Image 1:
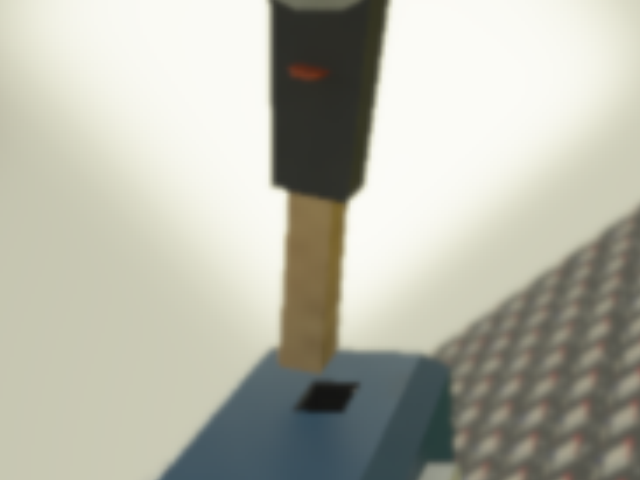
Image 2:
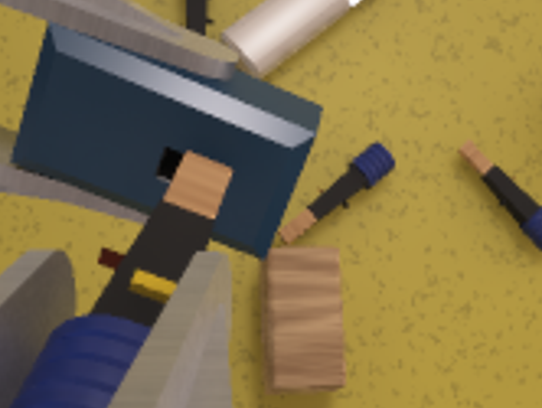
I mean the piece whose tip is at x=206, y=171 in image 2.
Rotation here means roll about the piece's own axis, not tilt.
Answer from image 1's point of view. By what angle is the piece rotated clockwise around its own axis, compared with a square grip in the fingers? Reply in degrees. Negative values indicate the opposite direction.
22.5
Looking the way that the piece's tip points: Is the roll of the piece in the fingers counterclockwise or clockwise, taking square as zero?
clockwise
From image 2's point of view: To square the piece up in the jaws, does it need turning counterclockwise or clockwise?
counterclockwise
